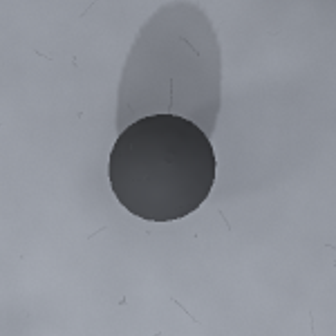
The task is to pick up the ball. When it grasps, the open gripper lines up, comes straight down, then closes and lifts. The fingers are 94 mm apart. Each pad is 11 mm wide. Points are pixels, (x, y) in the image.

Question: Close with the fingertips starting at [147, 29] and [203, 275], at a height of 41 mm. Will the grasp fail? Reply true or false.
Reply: true
